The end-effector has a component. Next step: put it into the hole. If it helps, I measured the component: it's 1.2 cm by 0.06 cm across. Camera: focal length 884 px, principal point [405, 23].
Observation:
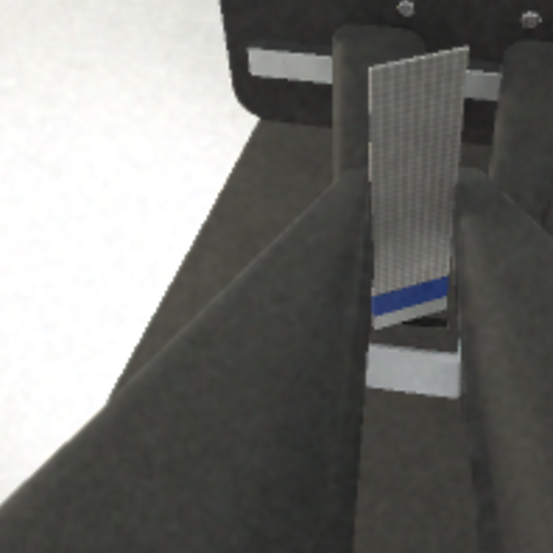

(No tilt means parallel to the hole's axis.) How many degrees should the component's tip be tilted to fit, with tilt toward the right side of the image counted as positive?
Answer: 3°
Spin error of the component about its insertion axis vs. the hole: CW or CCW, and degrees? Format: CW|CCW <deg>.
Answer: CCW 26
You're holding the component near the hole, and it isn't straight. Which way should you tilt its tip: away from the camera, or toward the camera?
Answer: away
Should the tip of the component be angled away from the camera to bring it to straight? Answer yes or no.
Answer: yes
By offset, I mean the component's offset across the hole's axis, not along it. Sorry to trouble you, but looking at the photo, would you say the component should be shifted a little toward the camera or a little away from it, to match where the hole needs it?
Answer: away
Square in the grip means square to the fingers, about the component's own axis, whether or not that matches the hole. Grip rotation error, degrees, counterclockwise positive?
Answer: +18°
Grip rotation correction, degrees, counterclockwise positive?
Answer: -18°
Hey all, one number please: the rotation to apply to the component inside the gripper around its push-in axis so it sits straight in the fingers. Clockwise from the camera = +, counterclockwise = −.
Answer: 18°
